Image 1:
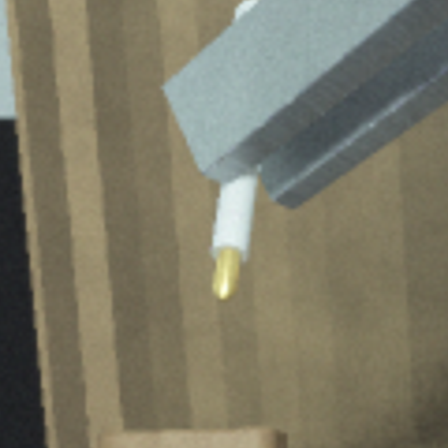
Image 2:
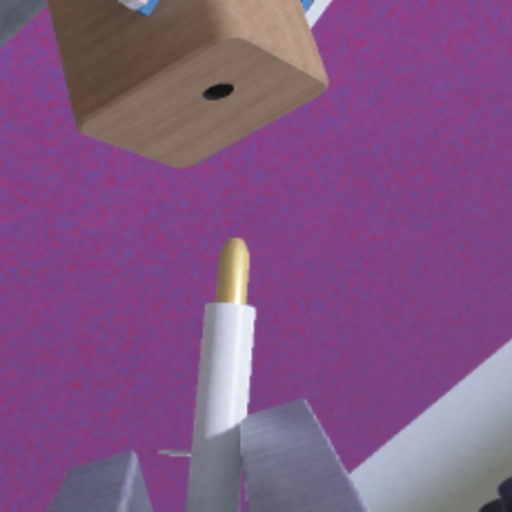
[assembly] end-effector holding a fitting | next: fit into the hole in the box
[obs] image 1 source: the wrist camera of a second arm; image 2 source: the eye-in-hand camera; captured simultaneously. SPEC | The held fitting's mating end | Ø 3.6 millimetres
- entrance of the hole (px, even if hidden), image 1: x=210, y=430
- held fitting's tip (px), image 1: x=223, y=298
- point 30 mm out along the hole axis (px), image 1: x=211, y=227
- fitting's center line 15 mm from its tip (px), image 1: x=234, y=217
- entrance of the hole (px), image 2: x=218, y=91
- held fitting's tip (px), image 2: x=236, y=239
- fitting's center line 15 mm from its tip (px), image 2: x=224, y=370
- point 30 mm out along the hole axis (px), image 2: x=285, y=316
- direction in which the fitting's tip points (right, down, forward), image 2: [0.09, -0.94, 0.34]
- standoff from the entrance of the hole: 19.5 mm
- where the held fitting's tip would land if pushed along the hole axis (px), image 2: x=195, y=98
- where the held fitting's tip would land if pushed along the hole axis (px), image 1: x=222, y=430
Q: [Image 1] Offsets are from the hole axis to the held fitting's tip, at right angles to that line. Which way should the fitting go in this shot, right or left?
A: It should go left.
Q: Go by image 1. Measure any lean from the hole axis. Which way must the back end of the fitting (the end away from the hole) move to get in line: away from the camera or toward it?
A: Toward it
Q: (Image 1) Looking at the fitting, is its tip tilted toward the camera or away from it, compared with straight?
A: toward
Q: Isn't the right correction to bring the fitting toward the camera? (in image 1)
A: Yes
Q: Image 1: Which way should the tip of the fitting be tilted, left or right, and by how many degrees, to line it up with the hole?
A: Right, 7 degrees
